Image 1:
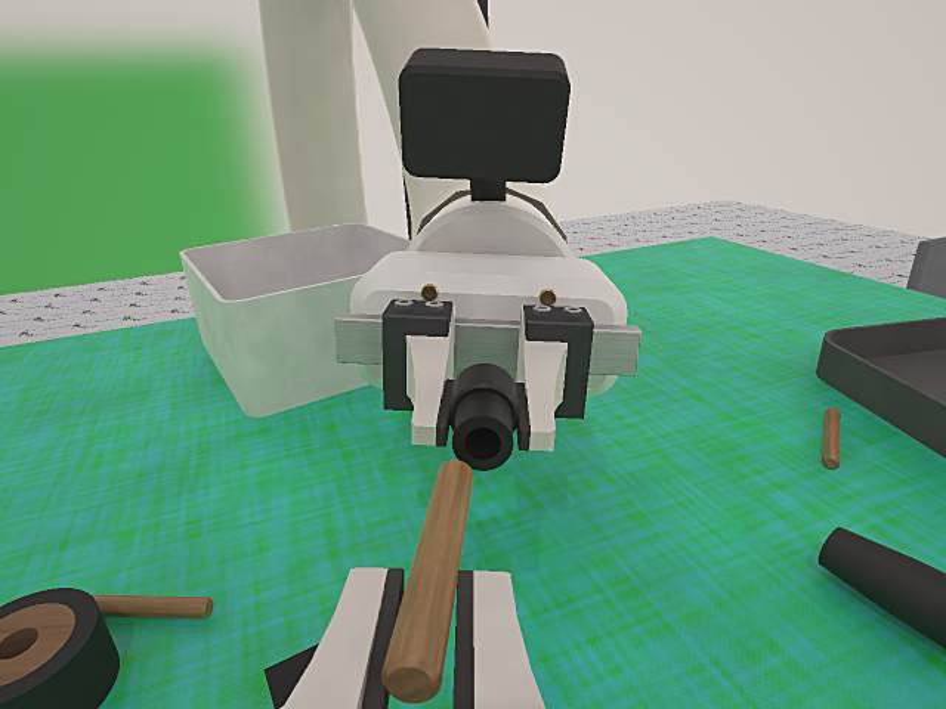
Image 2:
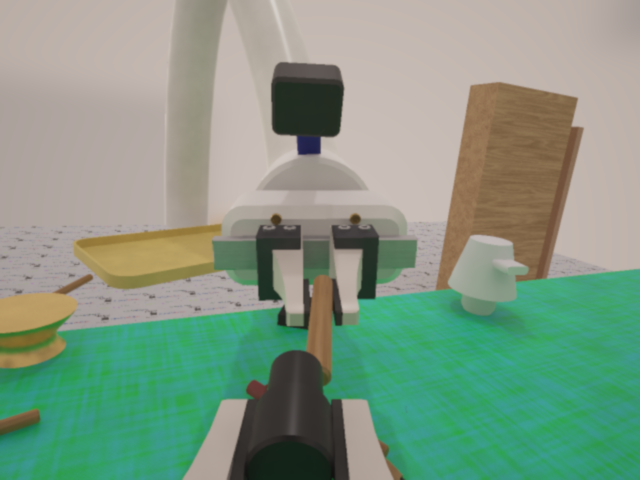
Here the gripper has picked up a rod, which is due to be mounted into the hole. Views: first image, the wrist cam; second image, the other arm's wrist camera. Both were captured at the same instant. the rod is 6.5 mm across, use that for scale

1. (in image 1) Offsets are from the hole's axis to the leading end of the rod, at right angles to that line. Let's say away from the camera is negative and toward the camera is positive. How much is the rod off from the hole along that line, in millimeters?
-4.7 mm
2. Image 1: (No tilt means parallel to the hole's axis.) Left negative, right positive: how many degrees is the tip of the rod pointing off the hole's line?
3°
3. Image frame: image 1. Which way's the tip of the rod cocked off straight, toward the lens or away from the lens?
Away
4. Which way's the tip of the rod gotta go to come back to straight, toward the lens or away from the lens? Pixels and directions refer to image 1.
Toward
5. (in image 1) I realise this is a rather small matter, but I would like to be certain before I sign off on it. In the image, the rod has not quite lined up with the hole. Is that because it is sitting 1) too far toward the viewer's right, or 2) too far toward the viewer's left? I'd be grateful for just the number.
2
